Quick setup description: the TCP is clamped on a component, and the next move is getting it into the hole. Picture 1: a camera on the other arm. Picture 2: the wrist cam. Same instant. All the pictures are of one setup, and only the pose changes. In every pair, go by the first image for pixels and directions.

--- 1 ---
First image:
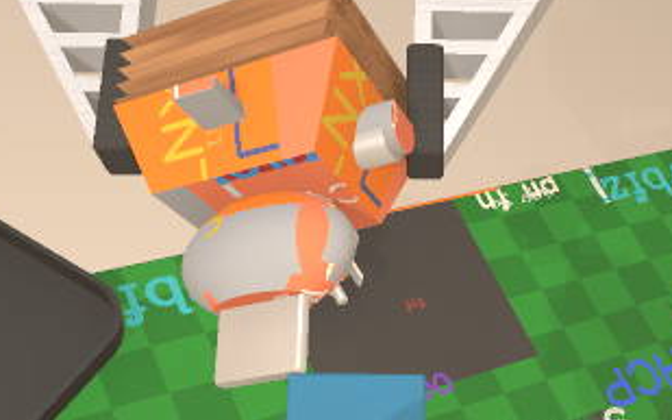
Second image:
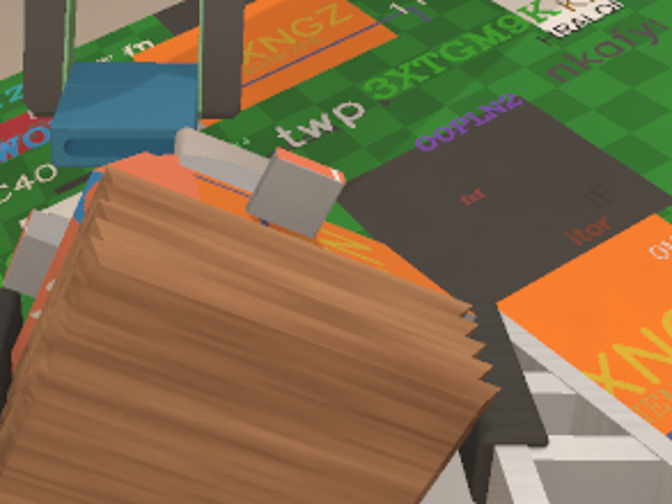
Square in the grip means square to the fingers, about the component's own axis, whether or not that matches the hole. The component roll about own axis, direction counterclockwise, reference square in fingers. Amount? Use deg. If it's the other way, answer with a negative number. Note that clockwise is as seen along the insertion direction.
-24
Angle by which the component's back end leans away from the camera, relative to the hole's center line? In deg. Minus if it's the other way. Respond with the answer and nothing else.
0
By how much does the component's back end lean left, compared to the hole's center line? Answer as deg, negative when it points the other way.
0
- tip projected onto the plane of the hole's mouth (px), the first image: (259, 380)

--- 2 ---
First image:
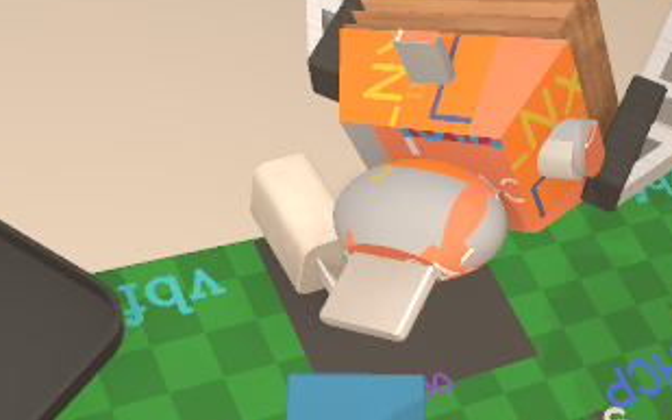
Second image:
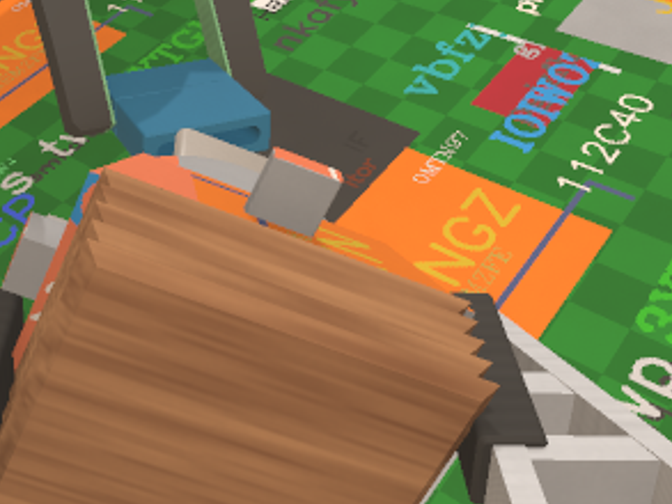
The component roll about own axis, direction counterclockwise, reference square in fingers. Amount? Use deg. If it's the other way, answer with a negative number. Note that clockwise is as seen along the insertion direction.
-23
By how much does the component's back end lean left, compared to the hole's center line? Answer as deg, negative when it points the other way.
-24
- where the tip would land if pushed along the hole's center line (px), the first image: (358, 375)

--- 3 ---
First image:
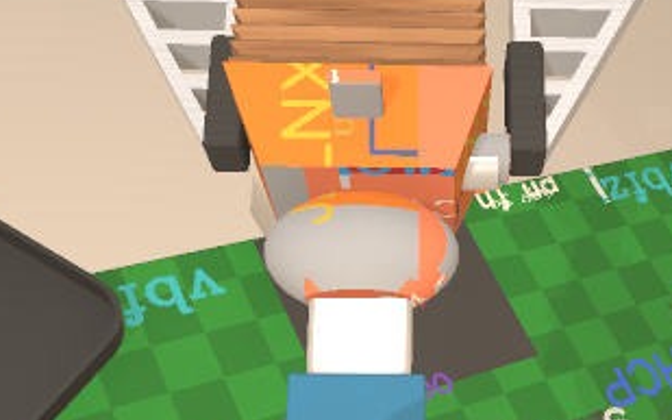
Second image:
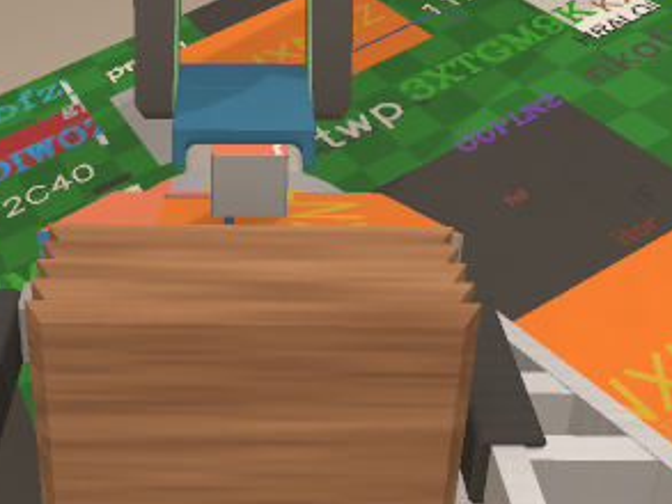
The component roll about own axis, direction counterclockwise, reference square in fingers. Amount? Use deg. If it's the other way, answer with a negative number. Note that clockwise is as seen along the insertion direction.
0
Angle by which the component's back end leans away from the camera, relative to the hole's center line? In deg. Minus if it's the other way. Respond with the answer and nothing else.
0
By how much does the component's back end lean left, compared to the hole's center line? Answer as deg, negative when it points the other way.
0
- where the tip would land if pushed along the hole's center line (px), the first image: (358, 380)
